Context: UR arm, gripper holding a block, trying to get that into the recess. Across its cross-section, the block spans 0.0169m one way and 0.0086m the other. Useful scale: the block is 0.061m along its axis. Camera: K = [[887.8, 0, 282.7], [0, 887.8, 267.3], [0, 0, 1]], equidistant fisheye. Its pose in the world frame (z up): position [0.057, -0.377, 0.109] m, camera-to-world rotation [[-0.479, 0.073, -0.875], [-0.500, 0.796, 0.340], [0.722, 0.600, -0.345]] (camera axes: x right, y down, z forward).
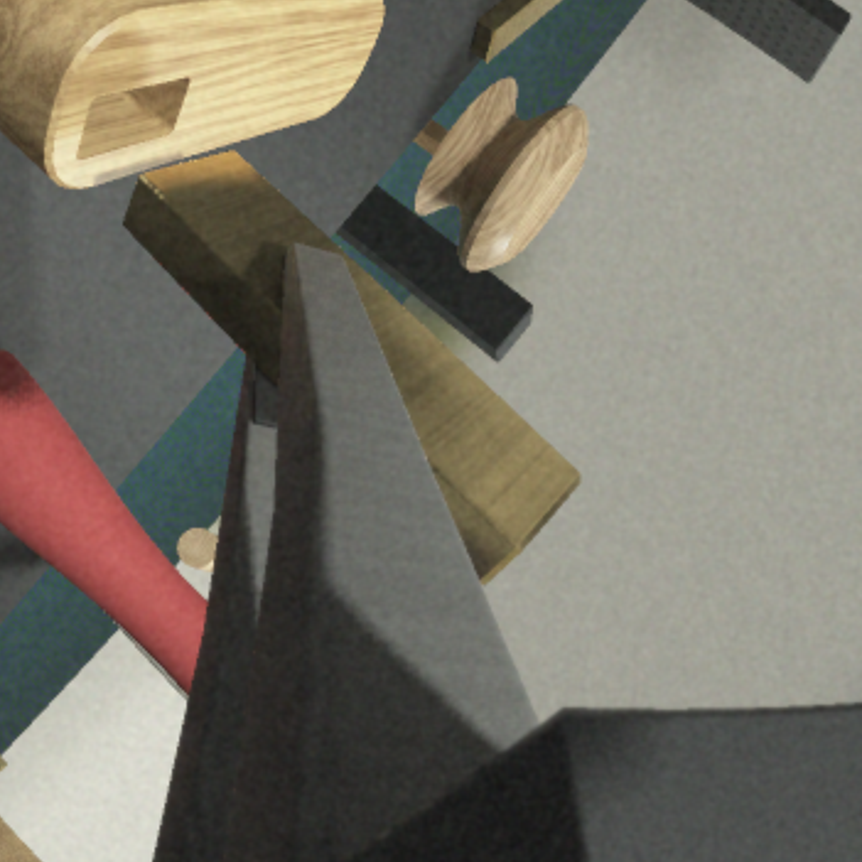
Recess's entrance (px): (135, 117)
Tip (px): (176, 183)
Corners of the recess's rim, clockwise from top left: (91, 98), (192, 76), (172, 134), (74, 161)
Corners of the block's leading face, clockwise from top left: (139, 174), (226, 151), (209, 191), (123, 217)
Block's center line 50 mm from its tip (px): (463, 462)
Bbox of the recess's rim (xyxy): [74, 76, 192, 161]
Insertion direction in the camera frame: [-0.72, -0.60, 0.34]
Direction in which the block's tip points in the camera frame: [-0.67, -0.65, 0.36]
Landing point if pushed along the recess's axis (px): (134, 148)

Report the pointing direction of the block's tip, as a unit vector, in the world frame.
[-0.04, -0.06, -1.00]

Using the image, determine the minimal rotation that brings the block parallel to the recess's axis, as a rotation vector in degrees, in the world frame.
[3, -2, 0]

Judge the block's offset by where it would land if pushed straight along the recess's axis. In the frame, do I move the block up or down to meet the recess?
up

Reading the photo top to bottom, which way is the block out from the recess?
Toward the bottom

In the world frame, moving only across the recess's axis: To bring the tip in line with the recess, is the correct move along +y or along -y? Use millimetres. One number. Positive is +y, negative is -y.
-4.6

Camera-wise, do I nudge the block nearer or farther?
nearer

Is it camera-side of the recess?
No.

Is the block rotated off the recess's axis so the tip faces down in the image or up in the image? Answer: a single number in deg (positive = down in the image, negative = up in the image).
-3.9

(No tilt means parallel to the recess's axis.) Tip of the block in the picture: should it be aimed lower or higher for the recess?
lower

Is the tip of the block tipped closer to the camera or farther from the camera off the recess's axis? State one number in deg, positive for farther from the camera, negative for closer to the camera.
0.8
